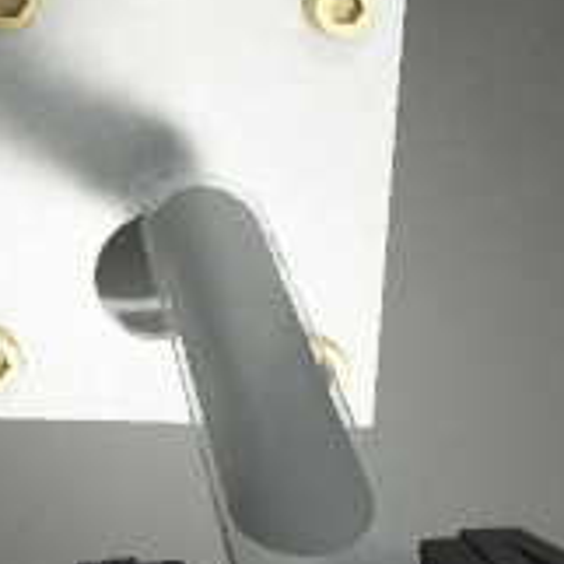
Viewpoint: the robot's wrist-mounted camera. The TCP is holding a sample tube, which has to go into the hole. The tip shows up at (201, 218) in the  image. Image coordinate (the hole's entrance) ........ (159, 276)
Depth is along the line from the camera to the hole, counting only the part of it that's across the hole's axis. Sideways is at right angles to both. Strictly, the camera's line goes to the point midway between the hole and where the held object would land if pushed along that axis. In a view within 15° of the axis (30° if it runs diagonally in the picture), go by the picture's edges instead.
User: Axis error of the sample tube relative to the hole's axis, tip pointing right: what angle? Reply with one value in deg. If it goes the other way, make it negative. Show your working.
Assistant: Tip at (201, 218)
20 mm back along its center line: (275, 435)
If it were straight, that would be at (357, 380)
The difference has a component of 97.2 px left
At about 17.07 px/mm, that's 97.2 / 17.07 = 5.7 mm
Its tail end leans asin(5.7 / 20) = 17° that way, so its tip points right
Answer: 17
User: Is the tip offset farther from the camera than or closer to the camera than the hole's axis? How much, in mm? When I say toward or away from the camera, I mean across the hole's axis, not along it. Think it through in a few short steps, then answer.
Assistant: Tip at (201, 218), hole at (159, 276)
Gap along the axis ≈ 3.3 mm
Pushed straight in, it lands at (181, 198)
Its miss has a component of 47.1 px closer to the camera
Scale that way ≈ 12.33 px/mm
Offset = 47.1 / 12.33 = 3.8 mm
Answer: 3.8 mm closer
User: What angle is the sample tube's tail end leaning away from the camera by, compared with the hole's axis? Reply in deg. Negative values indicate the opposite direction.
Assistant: 1
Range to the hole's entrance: 10.8 cm
